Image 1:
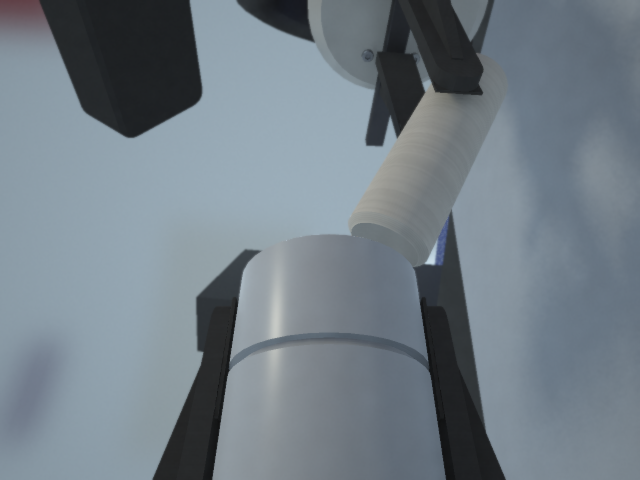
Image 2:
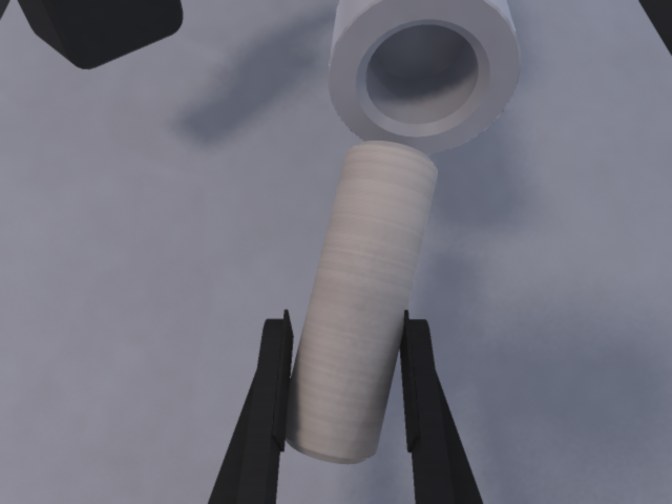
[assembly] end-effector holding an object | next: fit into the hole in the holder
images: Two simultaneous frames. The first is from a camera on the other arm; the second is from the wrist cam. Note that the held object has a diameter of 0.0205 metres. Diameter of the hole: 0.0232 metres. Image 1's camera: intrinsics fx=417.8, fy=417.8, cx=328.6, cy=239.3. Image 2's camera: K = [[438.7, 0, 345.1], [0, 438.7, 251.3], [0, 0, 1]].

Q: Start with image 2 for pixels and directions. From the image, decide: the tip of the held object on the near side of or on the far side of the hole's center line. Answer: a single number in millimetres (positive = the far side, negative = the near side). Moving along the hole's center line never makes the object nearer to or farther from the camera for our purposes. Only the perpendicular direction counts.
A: 11.5
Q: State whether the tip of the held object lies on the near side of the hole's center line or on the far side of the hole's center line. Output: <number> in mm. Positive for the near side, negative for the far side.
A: -11.5
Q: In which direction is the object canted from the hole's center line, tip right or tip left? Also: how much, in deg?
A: right, 14°
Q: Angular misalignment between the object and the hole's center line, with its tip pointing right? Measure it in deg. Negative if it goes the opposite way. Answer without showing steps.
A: 14
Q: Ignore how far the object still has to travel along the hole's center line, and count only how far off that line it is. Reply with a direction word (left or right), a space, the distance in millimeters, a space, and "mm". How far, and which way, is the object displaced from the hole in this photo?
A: left 6.4 mm
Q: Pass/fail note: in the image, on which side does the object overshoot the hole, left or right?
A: Left
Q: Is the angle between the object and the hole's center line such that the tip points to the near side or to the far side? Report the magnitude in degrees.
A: near side, 26°
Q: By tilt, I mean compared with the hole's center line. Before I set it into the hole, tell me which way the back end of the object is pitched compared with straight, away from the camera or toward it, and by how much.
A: Away from the camera by 26°
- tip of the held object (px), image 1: (383, 246)
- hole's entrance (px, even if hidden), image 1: (329, 285)
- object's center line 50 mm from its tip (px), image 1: (458, 108)
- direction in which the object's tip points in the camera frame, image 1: [-0.48, 0.77, -0.42]
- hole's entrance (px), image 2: (421, 85)
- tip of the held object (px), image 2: (392, 156)
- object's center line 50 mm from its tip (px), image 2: (339, 385)
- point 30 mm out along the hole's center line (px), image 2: (427, 194)
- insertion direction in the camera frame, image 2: [0.06, -0.82, 0.57]
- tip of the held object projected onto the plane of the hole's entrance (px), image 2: (392, 131)
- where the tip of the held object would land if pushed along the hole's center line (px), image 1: (386, 277)
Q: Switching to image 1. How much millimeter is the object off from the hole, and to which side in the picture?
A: 12.9 mm to the right
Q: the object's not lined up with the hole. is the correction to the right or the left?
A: to the left
